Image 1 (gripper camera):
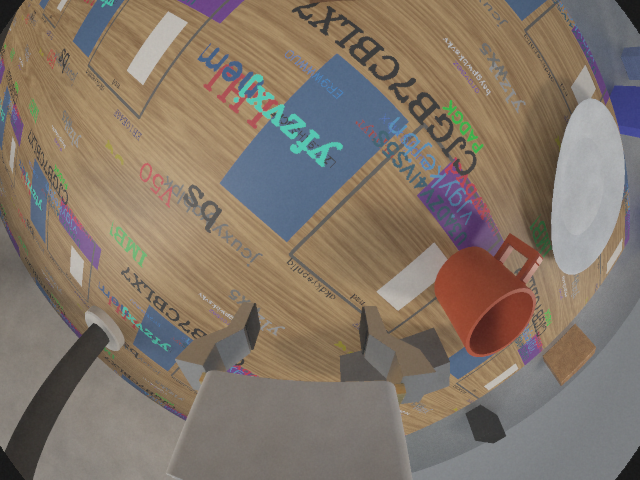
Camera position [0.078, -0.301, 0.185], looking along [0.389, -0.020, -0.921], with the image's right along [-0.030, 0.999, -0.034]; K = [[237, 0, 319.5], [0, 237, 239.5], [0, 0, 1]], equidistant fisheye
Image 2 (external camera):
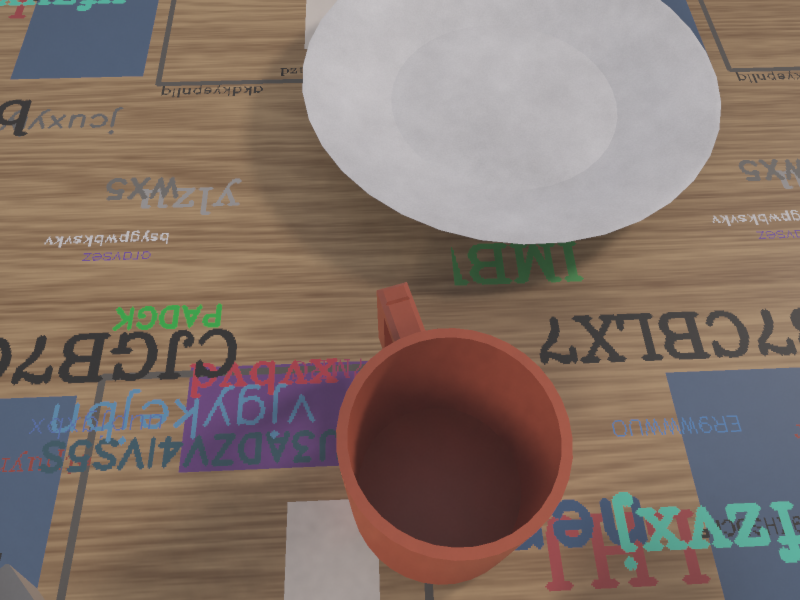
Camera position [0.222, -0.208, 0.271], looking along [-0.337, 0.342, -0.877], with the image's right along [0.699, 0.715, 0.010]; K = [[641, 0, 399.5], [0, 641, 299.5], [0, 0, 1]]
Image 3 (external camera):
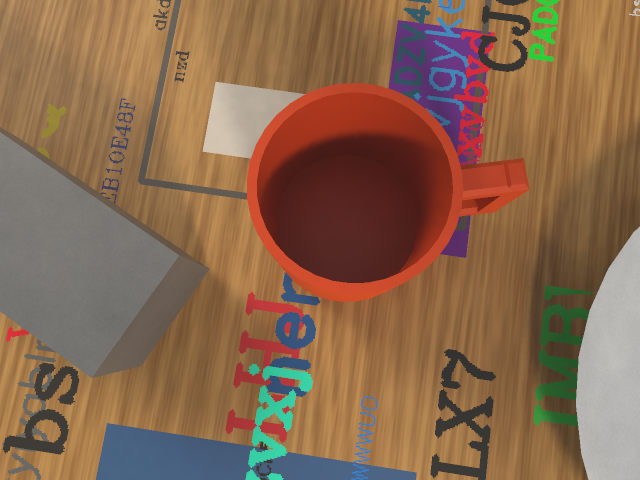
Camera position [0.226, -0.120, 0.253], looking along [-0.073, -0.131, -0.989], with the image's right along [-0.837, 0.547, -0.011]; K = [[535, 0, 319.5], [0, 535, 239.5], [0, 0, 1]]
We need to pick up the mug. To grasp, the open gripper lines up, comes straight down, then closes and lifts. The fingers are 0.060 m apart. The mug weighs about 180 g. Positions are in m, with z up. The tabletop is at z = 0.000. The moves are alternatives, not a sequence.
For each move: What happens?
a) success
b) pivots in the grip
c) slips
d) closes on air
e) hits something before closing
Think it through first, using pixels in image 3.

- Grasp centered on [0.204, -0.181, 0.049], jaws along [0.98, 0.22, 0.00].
Open fingertips: [234, 212] and [341, 106]
Their height above the table: 0.049 m
Way in: a finger hits the mug at [362, 93].
Answer: e

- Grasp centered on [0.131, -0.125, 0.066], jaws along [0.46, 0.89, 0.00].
Open fingertips: [526, 82] and [553, 242]
Their height above the table: 0.066 m
Way in: clear.
Between the pads: nothing. They close 0.002 m short of it.
Answer: d

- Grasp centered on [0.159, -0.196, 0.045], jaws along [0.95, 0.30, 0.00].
Open fingertips: [315, 128] and [406, 21]
Their height above the table: 0.045 m
Way in: a finger hits the mug at [317, 101].
Answer: e
